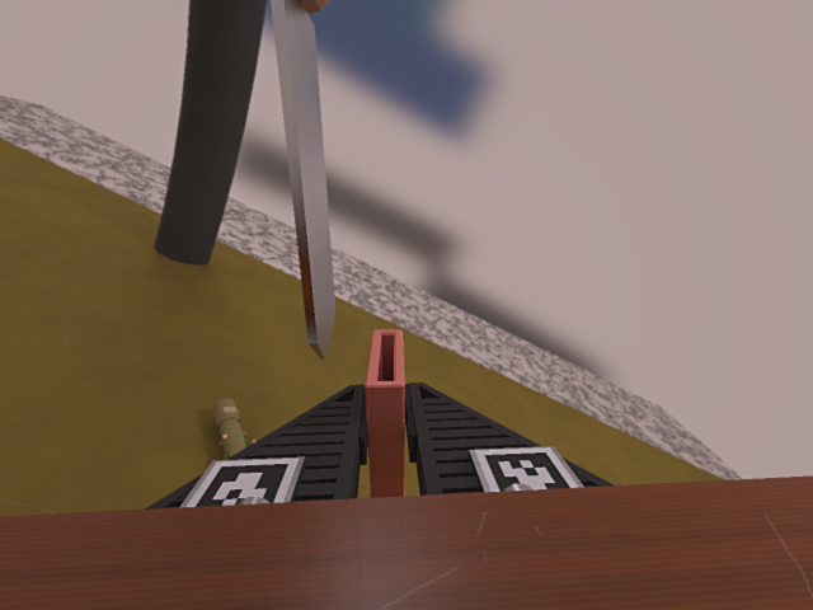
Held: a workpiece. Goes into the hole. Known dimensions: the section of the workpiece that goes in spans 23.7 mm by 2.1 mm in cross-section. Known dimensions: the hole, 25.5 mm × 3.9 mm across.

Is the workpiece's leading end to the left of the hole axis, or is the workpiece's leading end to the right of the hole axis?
left
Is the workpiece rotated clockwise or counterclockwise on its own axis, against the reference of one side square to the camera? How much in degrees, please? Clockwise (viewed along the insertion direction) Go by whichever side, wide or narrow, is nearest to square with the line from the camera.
12.9° clockwise
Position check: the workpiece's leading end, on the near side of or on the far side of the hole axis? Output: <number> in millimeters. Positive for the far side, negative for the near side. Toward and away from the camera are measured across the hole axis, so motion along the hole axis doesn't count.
-1
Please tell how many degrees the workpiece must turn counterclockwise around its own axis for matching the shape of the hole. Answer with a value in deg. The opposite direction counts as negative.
0.0
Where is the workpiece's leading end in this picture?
(326, 350)
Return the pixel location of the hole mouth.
(386, 353)
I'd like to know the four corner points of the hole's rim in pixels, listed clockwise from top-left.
(381, 332), (394, 332), (393, 379), (376, 379)
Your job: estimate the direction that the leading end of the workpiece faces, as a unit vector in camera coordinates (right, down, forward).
[0.00, 0.93, 0.36]
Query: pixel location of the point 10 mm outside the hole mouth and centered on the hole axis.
(385, 318)
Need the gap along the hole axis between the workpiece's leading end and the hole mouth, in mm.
2
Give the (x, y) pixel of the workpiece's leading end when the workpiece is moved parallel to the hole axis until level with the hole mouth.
(326, 358)
